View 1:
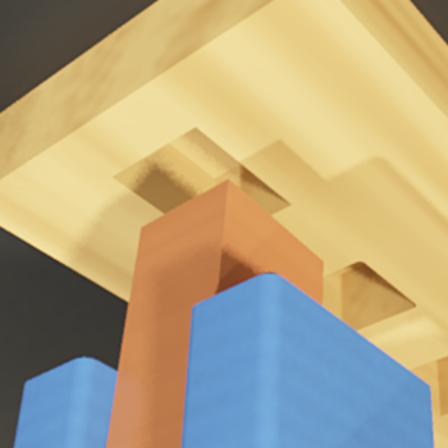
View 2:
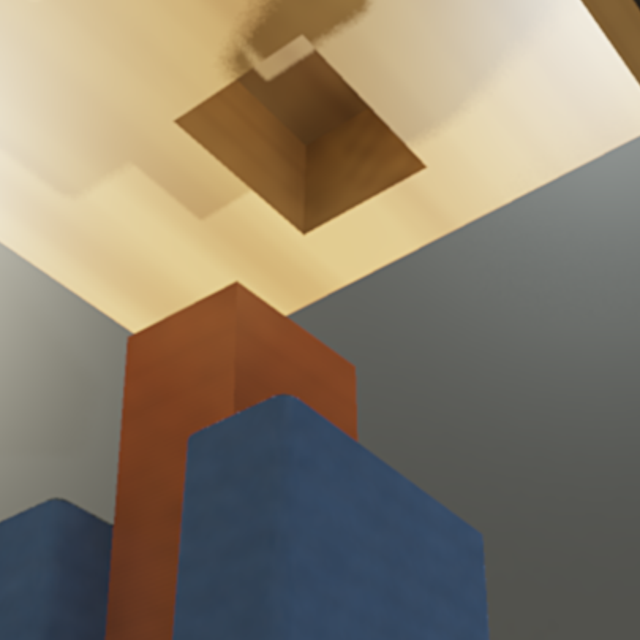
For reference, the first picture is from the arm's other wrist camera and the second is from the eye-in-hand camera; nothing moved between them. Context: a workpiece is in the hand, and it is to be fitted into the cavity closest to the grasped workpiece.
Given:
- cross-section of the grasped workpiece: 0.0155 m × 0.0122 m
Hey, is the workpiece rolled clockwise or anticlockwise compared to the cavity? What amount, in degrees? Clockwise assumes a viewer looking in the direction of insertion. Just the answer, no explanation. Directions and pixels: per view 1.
0°

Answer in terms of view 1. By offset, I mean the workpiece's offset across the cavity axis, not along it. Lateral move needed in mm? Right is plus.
-3.8 mm

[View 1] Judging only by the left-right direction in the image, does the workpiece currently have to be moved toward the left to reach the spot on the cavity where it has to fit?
Yes

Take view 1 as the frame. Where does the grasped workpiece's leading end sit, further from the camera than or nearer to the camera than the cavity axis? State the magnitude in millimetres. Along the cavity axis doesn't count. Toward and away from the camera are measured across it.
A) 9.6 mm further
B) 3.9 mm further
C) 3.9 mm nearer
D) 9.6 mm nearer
D

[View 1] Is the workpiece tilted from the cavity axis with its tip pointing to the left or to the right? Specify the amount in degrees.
2° right

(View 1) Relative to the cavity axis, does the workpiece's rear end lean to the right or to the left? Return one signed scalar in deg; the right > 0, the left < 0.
-2

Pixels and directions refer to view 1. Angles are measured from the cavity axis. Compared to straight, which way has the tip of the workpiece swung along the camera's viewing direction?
Away from the camera

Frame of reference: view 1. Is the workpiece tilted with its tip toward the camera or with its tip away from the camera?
It's tilted 3° with its tip away from the camera.
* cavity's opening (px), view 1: (203,191)
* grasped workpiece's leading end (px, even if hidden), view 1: (234,241)
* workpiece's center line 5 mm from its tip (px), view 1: (230,278)
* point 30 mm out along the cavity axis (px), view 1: (186,410)
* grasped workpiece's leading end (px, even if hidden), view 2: (244,347)
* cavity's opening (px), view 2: (303,144)
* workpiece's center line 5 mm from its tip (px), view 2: (242,398)
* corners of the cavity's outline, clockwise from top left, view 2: (172,121), (302,34), (428,167), (303,235)
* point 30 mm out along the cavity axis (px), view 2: (295,443)
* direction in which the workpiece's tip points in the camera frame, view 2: [-0.01, -0.90, 0.44]
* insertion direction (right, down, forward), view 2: [0.01, -0.87, 0.50]
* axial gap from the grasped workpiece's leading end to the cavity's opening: 14.5 mm
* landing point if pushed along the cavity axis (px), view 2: (250,220)
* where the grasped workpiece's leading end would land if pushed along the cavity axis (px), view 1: (239,139)
